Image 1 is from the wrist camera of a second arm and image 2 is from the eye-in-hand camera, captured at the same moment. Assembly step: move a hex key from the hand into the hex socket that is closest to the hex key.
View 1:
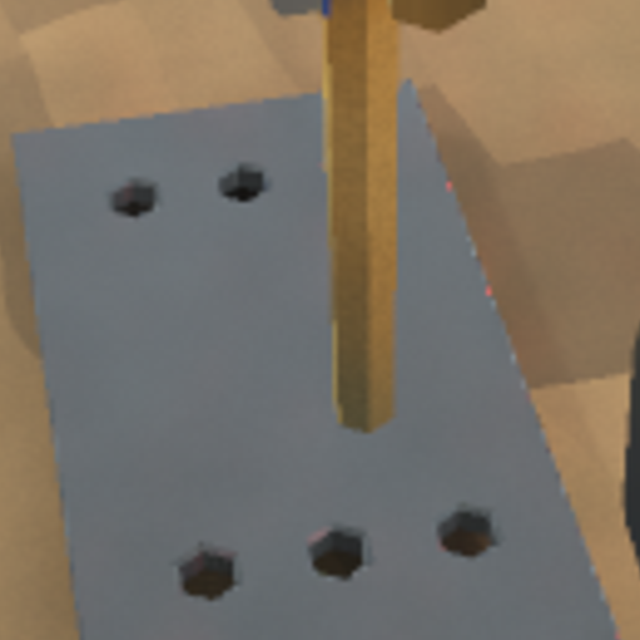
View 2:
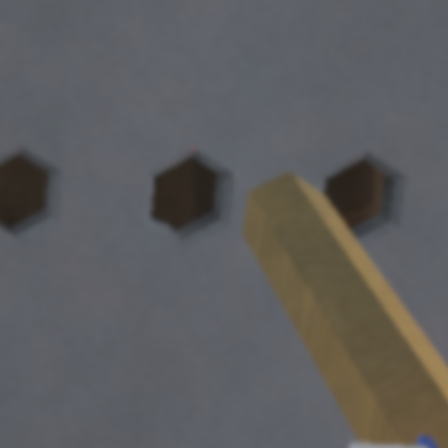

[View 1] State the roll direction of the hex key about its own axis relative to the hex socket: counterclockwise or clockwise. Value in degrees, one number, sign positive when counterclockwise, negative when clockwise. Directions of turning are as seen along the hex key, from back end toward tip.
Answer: -2
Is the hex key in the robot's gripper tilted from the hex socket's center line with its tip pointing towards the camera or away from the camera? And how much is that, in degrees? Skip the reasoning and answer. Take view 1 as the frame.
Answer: Away, 4°
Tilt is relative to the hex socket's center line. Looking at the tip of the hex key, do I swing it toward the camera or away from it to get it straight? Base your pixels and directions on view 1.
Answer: Toward
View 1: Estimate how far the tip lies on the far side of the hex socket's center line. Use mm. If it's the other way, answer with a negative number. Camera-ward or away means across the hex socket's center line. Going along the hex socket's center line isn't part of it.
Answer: 3
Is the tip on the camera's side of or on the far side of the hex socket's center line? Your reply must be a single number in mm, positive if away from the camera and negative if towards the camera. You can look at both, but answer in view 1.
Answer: 3
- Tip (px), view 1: (363, 411)
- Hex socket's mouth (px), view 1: (338, 551)
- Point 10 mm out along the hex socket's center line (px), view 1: (338, 490)
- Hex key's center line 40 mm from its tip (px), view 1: (360, 102)
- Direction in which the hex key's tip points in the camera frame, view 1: [0.05, 0.61, 0.79]
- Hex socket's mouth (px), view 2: (189, 199)
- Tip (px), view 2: (281, 213)
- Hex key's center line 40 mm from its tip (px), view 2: (414, 420)
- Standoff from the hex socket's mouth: 18 mm
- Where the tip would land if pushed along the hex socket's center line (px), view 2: (230, 163)
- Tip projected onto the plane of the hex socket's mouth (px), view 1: (361, 525)
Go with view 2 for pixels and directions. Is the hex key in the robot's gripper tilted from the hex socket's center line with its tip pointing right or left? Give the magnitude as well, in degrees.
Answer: Right, 2°
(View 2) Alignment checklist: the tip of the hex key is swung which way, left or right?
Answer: right
